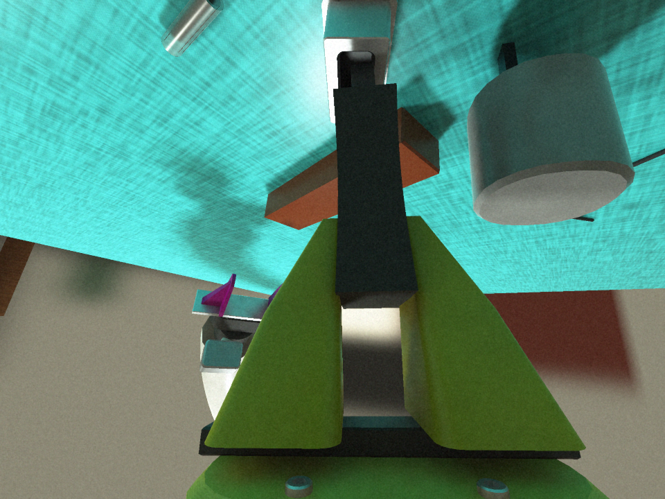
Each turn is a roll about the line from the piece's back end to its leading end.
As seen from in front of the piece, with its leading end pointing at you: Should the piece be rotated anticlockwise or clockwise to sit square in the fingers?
Anticlockwise

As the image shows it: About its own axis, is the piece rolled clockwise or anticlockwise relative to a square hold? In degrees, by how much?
Anticlockwise, 2.4 degrees

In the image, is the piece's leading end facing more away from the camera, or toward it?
Away
